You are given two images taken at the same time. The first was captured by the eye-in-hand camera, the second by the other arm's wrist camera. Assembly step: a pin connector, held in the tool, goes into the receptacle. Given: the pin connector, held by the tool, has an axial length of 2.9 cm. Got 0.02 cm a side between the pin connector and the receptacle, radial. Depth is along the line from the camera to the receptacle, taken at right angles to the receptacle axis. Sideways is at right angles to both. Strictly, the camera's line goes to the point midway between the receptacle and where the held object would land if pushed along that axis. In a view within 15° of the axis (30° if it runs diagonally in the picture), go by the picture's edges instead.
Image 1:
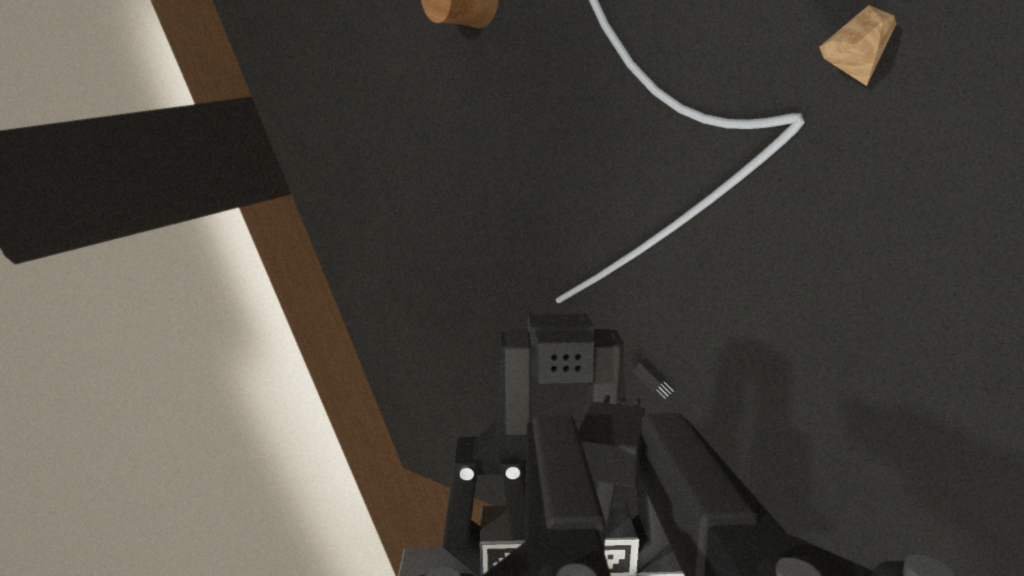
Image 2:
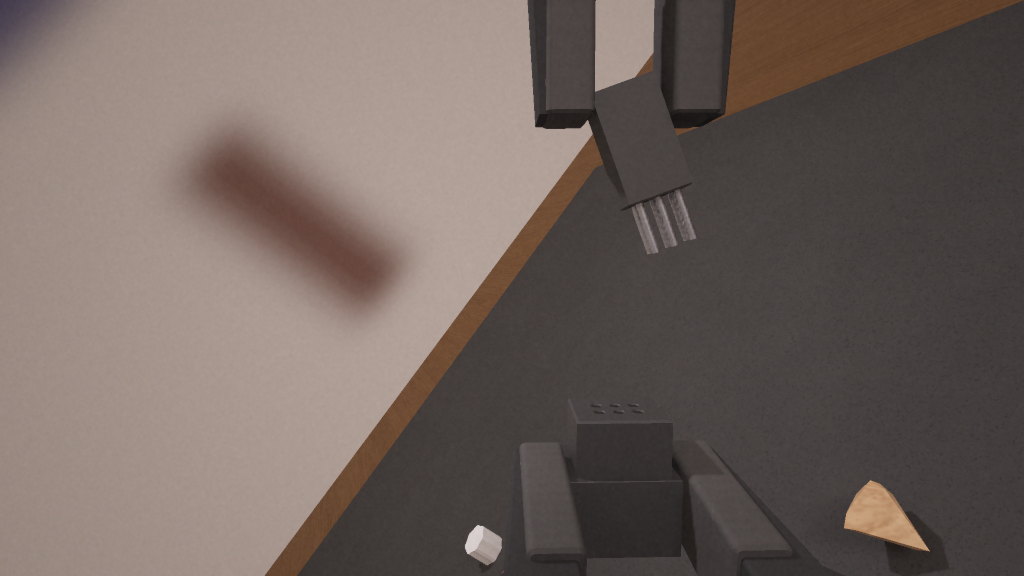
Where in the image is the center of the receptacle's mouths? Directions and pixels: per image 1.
(566, 363)
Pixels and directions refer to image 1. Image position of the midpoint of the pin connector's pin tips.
(622, 406)
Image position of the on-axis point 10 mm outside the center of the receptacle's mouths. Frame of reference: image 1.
(571, 376)
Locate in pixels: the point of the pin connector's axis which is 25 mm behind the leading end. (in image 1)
(607, 453)
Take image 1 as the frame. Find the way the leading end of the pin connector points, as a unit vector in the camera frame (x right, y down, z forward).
[0.31, -0.15, 0.94]
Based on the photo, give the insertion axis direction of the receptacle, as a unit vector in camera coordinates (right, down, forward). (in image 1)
[-0.03, -0.23, 0.97]
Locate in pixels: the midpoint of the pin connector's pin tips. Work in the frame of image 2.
(672, 246)
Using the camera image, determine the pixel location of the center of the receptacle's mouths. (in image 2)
(616, 408)
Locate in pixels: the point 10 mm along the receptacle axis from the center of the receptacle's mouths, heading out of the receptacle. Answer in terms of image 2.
(617, 355)
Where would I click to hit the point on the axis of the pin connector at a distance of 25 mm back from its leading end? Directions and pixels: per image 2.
(625, 113)
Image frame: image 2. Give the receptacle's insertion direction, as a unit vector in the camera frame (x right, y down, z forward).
[0.01, 0.99, 0.11]
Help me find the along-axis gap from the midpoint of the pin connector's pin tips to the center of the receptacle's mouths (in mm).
29.7 mm
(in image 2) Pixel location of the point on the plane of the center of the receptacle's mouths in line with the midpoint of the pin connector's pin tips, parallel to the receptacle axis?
(667, 407)
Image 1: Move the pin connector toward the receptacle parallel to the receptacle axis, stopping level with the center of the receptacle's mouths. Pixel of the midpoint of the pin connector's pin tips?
(598, 361)
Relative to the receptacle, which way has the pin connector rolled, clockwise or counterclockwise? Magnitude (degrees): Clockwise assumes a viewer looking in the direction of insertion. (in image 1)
0.0°
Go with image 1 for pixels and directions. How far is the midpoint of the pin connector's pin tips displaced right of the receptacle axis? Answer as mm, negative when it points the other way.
8.9
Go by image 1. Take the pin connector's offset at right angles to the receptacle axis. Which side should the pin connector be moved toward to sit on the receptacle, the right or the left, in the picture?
left
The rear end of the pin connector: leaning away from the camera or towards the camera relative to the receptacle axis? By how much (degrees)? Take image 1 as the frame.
Towards, 11.8°
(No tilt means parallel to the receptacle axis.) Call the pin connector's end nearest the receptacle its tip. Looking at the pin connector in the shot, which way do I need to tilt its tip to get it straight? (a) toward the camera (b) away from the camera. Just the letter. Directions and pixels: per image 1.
a
